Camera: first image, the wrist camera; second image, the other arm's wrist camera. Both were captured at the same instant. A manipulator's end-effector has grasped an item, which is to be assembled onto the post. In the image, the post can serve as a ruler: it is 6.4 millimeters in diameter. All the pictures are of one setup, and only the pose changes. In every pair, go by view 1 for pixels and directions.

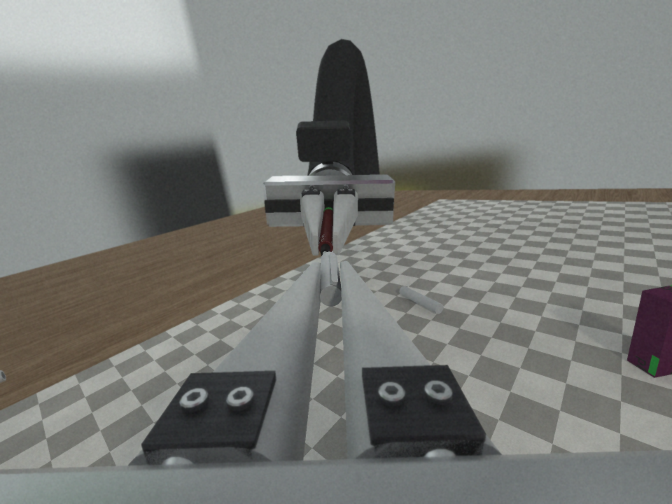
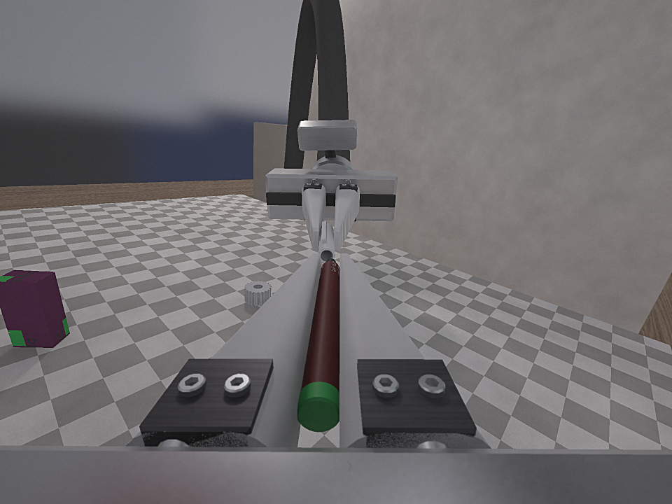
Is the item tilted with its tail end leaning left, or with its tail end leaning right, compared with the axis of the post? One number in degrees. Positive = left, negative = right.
-2
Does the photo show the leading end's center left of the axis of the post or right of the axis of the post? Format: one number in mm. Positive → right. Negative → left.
+3
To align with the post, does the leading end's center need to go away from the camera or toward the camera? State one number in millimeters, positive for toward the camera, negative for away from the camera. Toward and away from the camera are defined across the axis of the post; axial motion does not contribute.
-1
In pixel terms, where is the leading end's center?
(329, 259)

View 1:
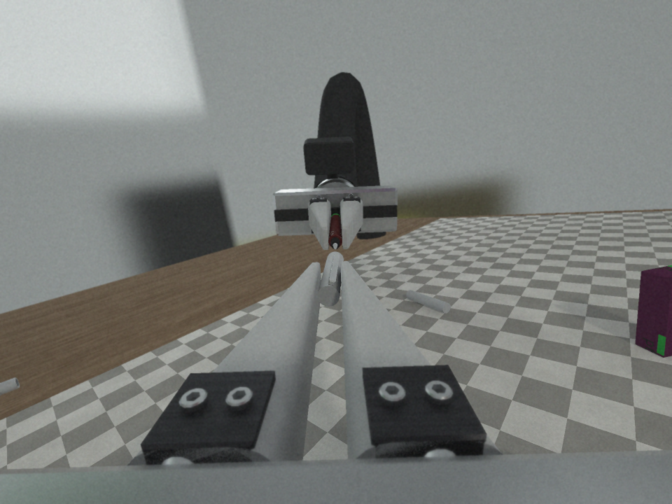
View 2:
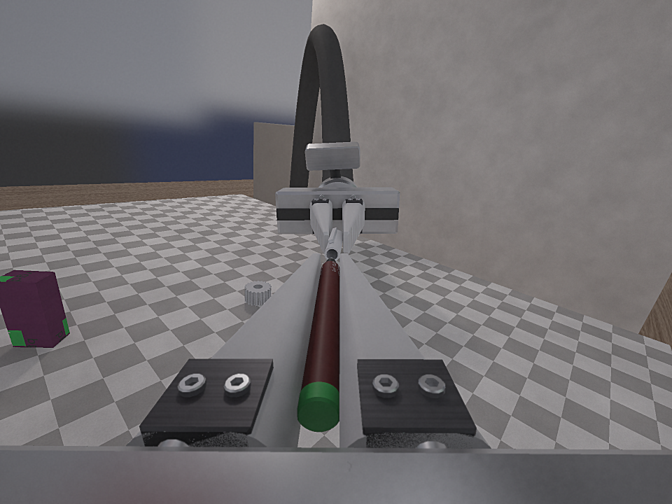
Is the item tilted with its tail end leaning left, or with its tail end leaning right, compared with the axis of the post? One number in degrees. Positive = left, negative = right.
+3
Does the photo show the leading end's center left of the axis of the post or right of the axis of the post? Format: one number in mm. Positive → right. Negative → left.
0
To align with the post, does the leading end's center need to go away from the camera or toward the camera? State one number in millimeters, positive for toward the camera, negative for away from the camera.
+3
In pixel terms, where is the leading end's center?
(335, 259)

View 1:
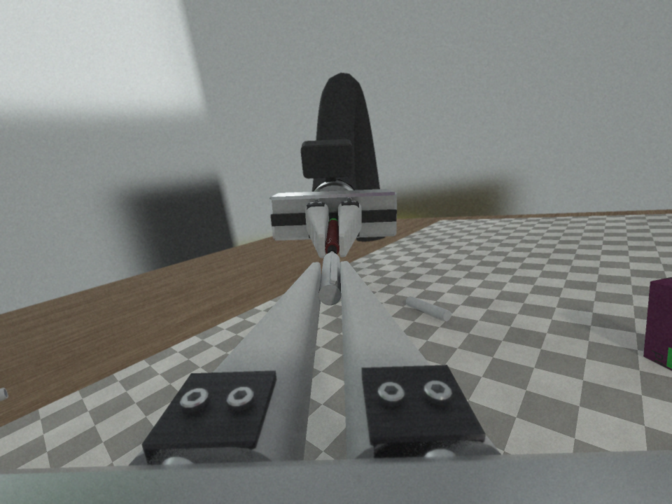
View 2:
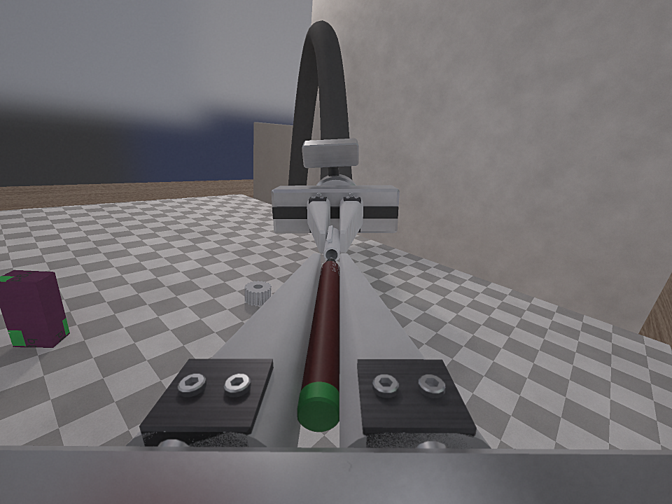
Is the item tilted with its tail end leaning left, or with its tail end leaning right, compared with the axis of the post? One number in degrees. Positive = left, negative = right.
0
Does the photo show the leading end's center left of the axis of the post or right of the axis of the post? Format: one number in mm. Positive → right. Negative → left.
0
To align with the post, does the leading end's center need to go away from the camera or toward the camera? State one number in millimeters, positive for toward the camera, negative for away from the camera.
0
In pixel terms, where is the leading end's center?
(331, 260)

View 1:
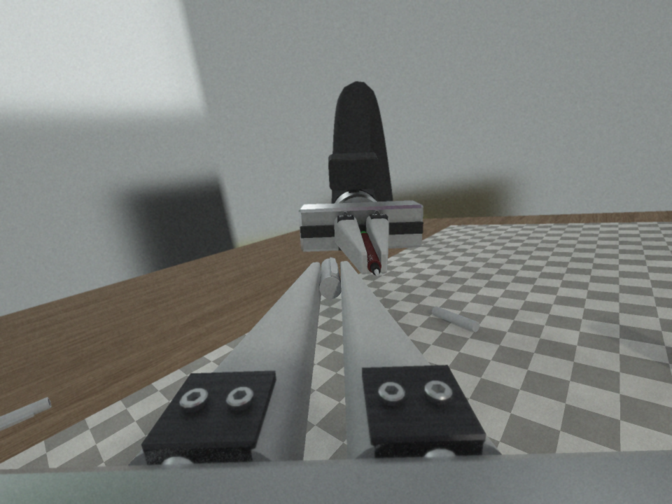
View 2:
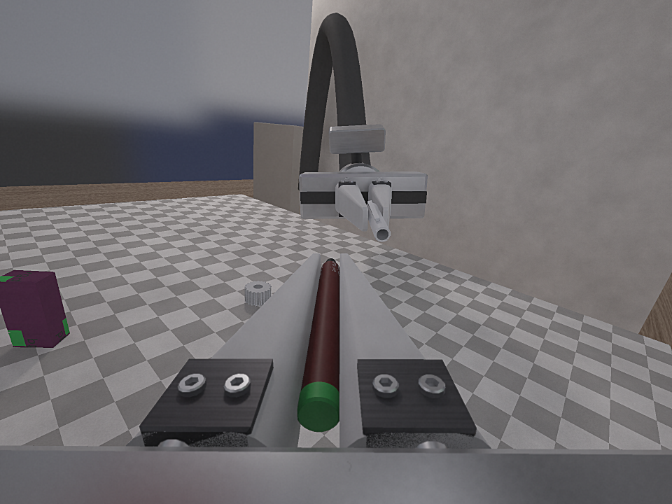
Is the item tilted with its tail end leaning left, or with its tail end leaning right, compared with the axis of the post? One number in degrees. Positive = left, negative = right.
-3
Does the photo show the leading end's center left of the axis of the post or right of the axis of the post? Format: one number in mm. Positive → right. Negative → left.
-29
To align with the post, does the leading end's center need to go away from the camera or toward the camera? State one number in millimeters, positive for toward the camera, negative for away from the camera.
-15
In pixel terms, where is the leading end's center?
(329, 266)

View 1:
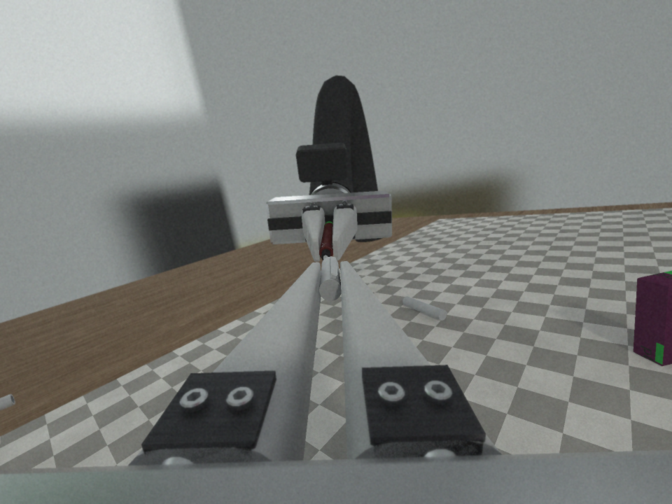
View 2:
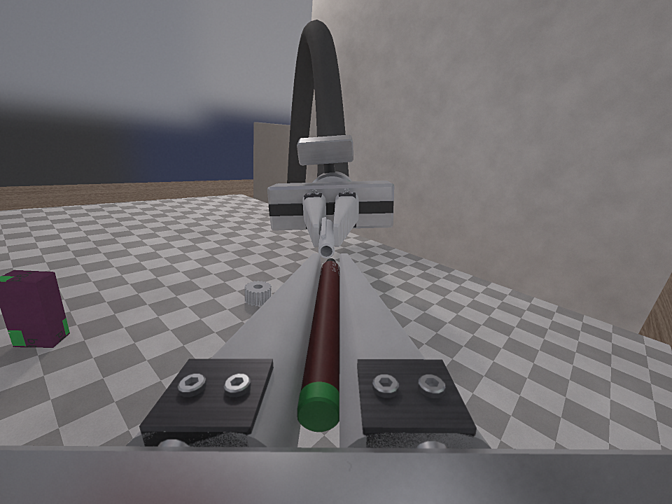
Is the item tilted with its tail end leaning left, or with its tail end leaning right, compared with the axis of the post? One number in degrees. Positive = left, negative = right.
-1
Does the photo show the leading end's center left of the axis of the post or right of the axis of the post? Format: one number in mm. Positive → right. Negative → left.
+3
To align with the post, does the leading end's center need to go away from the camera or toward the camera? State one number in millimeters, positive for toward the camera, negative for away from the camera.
-2
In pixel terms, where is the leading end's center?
(330, 264)

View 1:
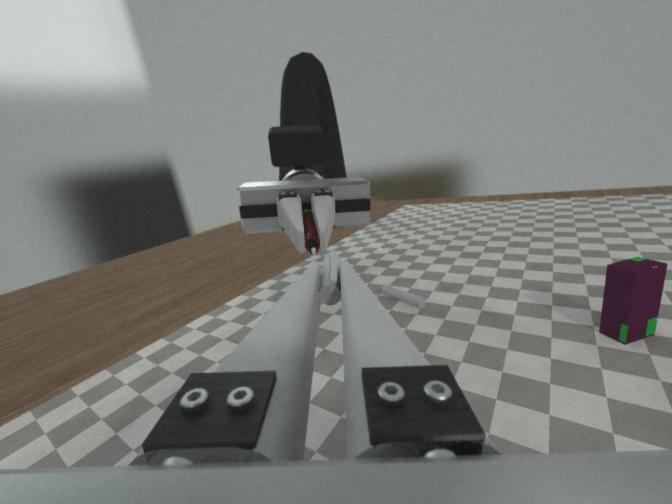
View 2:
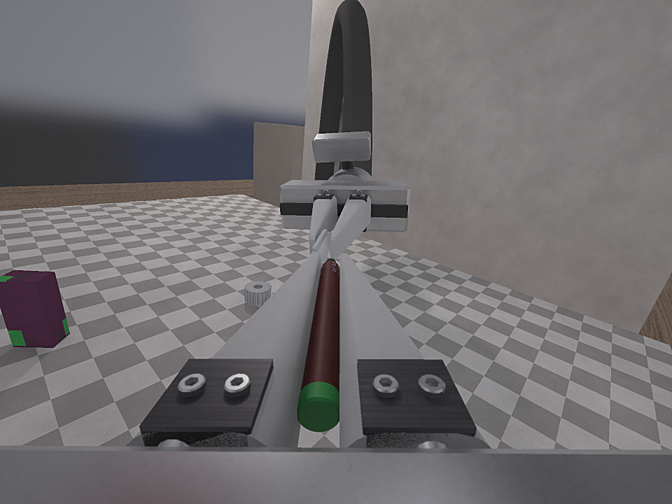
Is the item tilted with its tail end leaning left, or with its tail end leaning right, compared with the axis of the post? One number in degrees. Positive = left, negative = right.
+6
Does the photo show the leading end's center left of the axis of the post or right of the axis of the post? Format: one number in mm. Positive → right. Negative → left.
+9
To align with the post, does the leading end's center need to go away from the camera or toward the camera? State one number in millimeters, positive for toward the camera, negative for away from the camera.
+6
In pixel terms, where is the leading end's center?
(331, 260)
